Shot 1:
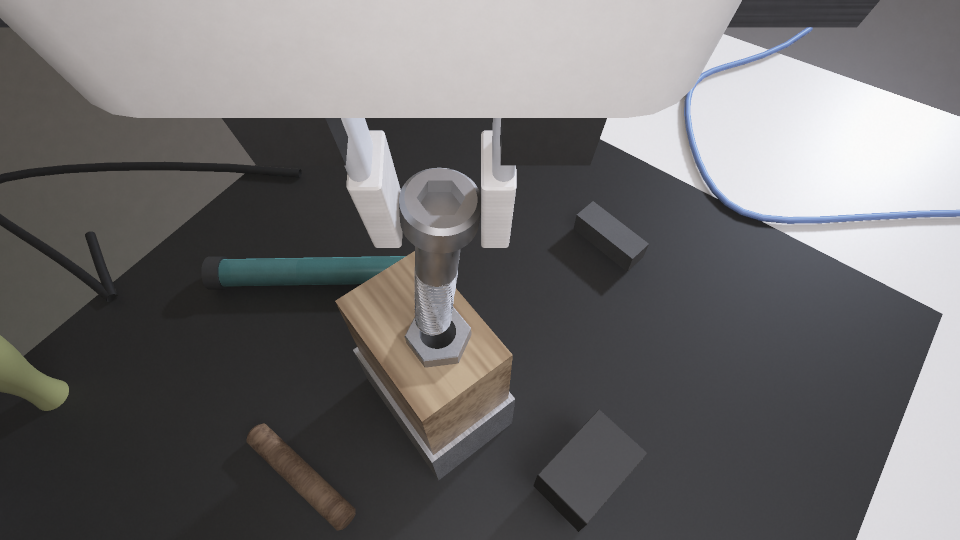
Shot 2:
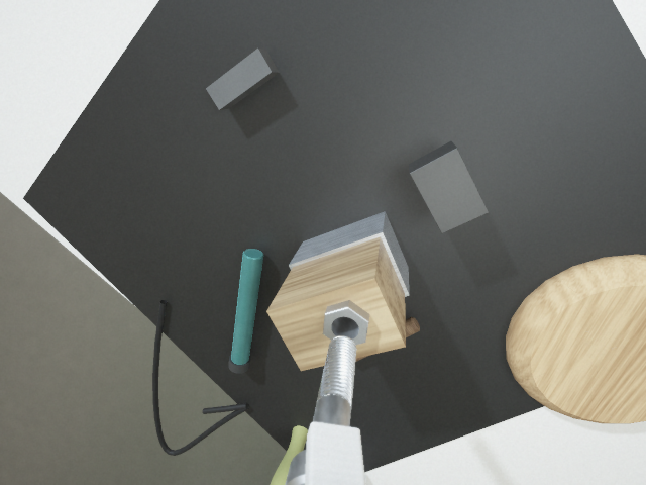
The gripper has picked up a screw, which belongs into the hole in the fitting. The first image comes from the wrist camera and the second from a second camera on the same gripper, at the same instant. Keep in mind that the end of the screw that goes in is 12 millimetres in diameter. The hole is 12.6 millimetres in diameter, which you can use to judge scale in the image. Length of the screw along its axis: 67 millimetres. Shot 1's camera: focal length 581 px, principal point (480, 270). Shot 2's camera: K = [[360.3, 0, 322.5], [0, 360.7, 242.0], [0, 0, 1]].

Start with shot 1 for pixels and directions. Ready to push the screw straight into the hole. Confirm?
Not yet. Swing the screw's rear end 6° to the left and 3° further from the camera, pivoting on its leading end. Move the screw 1 mm to the right and 1 mm further from the camera. Then push it straight in.
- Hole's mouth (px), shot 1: (437, 331)
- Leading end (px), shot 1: (432, 319)
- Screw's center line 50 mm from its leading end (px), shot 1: (438, 237)
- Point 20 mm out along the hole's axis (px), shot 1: (433, 305)
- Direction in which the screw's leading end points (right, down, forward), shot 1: [-0.10, 0.48, 0.87]
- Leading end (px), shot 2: (342, 347)
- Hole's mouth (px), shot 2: (345, 328)
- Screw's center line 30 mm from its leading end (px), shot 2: (335, 398)
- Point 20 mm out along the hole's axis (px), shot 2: (338, 359)
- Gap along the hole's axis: 12 mm
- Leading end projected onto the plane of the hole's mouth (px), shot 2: (346, 330)
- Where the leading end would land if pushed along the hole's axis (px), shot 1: (435, 333)
